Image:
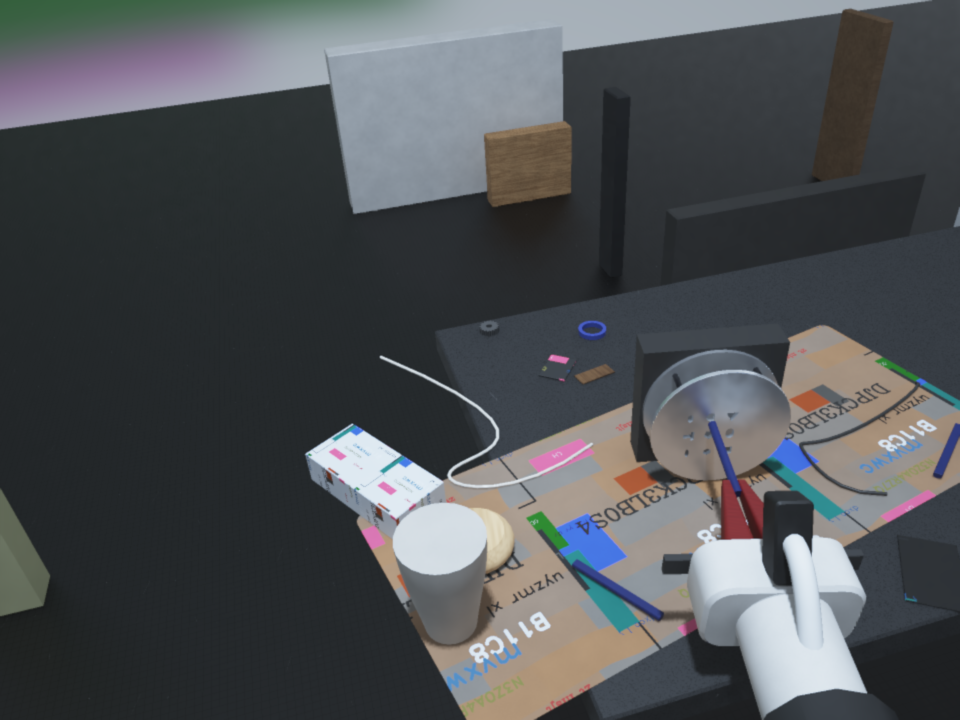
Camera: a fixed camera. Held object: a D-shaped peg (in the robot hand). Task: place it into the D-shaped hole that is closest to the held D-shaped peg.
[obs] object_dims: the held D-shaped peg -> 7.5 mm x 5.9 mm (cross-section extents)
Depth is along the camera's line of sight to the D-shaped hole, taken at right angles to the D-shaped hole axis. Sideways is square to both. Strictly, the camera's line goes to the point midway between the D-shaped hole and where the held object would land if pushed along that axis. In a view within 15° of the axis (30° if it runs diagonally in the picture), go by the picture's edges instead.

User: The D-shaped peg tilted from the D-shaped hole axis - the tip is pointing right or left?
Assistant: Right
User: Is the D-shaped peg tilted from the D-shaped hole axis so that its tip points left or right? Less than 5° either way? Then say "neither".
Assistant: neither
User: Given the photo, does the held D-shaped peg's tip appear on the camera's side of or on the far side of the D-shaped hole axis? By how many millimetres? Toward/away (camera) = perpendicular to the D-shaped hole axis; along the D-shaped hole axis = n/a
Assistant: 4 mm to the far side
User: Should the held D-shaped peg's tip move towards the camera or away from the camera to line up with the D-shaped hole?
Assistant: Towards
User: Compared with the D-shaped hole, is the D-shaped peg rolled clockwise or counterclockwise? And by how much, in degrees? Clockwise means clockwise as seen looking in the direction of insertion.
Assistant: Can't tell exactly from this view: somewhere between 31.0° clockwise and 5.0° counterclockwise. I'd look again from closer, or from another side.
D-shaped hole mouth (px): (711, 417)
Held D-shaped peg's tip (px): (712, 423)
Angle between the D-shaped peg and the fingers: 0.0°
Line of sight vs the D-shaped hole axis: 43.0°
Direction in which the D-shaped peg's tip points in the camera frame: [0.00, -0.59, 0.81]
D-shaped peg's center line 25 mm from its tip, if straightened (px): (721, 443)
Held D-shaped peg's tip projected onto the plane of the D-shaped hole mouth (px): (711, 421)
